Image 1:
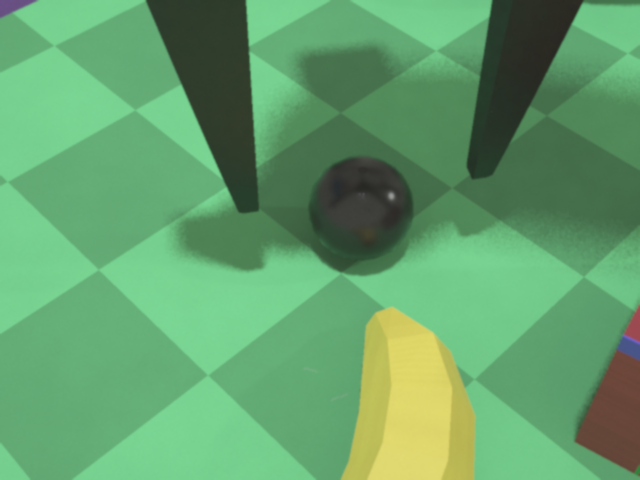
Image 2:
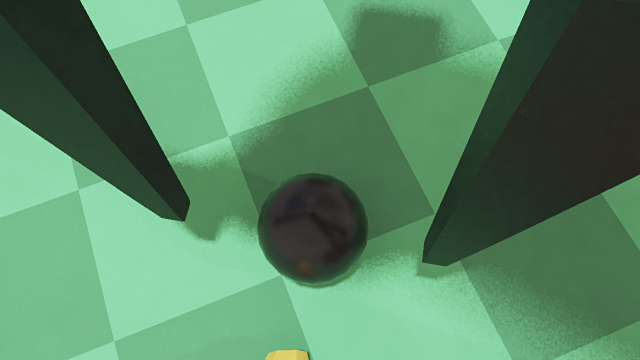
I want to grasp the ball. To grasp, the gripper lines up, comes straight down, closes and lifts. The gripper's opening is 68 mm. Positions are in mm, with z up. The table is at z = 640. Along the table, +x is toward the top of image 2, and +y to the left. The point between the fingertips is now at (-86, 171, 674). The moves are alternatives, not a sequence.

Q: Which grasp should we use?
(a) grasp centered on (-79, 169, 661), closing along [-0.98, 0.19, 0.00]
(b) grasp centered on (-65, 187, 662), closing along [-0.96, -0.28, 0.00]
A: (a)

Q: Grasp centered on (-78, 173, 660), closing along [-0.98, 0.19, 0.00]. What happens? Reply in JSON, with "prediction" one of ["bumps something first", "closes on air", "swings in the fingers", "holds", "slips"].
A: {"prediction": "holds"}

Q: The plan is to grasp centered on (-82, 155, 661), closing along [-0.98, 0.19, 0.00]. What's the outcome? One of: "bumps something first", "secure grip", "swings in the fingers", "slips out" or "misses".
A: slips out
